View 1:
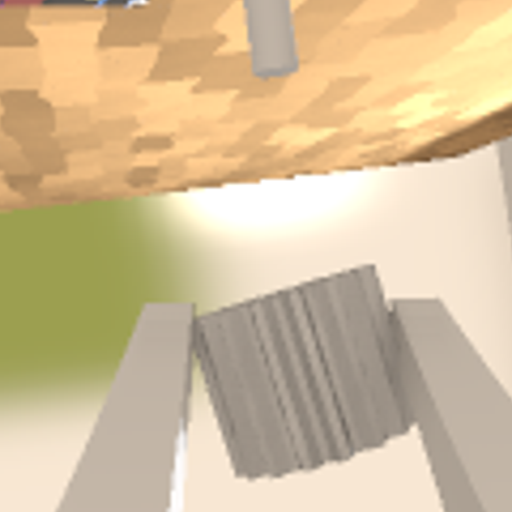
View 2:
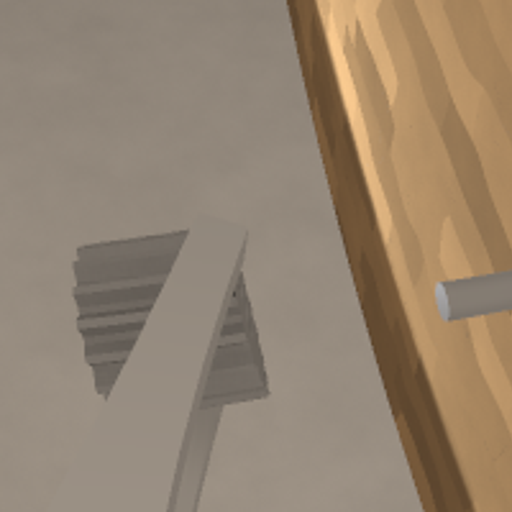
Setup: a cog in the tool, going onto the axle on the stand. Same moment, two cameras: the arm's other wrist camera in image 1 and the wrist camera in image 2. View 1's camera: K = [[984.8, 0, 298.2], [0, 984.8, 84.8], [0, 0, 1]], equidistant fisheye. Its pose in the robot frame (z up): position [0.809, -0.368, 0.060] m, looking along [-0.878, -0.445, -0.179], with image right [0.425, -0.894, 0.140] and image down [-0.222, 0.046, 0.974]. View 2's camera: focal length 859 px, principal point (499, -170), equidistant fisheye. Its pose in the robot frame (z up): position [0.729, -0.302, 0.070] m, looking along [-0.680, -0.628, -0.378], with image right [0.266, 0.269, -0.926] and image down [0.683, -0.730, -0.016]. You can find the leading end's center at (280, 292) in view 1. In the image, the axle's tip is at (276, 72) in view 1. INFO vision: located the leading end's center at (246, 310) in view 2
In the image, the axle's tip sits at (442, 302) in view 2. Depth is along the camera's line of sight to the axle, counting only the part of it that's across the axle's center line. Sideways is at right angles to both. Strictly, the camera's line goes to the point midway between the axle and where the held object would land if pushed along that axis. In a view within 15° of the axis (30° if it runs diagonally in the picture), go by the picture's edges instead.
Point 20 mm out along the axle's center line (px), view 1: (298, 228)
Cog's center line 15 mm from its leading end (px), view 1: (316, 406)
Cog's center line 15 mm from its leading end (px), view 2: (138, 327)
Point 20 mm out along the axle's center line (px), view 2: (303, 320)
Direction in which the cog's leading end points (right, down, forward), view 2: [0.94, -0.14, 0.32]
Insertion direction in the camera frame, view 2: [0.93, 0.02, 0.38]
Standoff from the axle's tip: 27.7 mm
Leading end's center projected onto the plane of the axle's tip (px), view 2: (444, 286)
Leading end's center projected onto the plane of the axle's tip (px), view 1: (250, 76)
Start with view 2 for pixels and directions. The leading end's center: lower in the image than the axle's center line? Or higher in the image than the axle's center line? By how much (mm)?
2.2 mm higher
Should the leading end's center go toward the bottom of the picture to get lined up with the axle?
Yes
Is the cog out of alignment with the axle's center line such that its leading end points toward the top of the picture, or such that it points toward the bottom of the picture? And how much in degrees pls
6 deg up
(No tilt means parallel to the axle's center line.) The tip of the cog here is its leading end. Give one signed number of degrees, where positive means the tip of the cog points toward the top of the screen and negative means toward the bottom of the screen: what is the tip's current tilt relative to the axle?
6
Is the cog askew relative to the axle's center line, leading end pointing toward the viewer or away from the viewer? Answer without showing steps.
Toward
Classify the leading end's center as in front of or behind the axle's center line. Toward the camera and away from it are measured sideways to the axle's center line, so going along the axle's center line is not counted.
In front
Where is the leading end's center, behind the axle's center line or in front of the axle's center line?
In front
